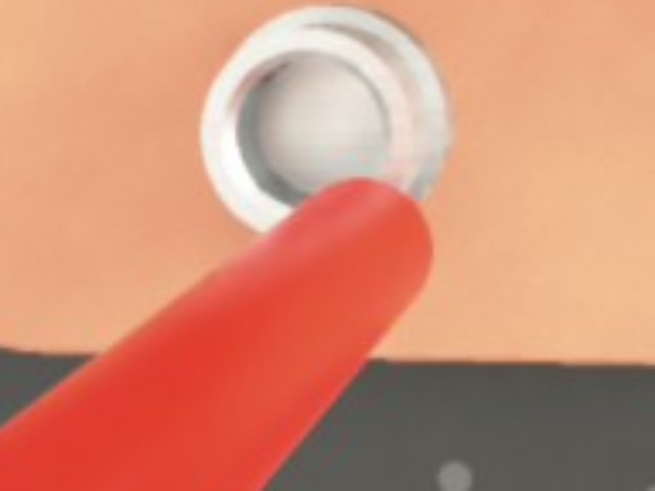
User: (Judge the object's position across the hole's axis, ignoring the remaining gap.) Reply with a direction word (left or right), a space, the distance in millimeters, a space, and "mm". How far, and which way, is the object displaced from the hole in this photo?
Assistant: right 7 mm
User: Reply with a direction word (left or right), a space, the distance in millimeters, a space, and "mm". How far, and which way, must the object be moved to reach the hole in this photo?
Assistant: left 7 mm
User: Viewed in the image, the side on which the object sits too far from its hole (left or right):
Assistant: Right
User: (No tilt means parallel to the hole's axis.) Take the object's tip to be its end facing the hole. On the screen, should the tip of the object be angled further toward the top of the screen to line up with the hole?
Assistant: No
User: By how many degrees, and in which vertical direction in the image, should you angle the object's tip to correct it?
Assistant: 3.0° down
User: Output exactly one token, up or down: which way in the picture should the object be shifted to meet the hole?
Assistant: up
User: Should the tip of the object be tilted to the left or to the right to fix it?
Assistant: The tip should be tilted to the left.
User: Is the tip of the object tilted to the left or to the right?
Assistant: The tip is tilted to the right.
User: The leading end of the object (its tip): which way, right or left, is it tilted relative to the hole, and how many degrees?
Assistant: Right, 3.0°
